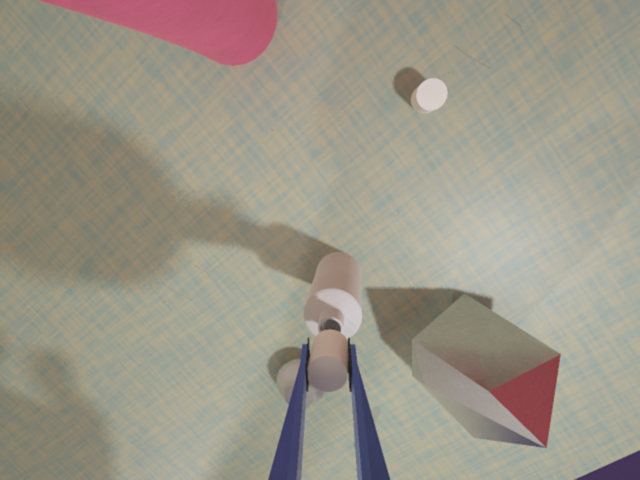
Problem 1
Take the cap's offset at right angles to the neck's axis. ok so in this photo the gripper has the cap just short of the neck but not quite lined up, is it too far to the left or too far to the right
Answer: too far to the right

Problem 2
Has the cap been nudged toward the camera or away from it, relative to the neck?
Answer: Away from it

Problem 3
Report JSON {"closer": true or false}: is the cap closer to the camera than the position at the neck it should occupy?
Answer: {"closer": false}

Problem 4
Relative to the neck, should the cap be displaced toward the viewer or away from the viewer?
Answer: Toward the viewer
